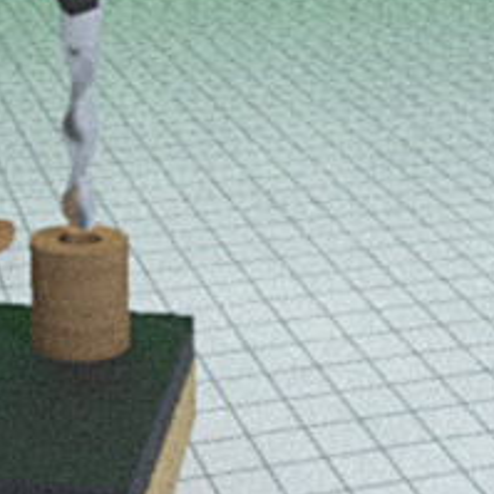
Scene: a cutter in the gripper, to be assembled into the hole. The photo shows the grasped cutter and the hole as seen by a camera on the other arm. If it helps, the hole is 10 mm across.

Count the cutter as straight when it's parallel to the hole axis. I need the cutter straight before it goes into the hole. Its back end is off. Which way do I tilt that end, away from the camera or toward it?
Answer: Away from the camera.
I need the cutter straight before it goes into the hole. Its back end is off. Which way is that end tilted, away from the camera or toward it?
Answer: Toward the camera.
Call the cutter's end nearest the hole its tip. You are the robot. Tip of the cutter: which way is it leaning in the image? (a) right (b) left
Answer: b
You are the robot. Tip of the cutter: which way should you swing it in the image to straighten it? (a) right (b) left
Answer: a
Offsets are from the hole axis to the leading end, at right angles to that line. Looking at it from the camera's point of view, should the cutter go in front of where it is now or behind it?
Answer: behind
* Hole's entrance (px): x=79, y=238
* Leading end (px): x=77, y=221
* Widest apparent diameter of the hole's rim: 45 px
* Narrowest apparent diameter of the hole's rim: 14 px
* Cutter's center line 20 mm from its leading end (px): x=79, y=148
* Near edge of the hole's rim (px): x=79, y=245
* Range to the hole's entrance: 29.9 cm
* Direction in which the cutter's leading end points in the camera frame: [-0.12, 0.70, 0.70]
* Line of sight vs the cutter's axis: 49°
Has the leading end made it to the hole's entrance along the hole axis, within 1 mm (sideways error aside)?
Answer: No
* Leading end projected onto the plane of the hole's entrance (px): x=78, y=243
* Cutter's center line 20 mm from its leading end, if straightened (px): x=76, y=131
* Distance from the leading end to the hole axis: 4.0 mm
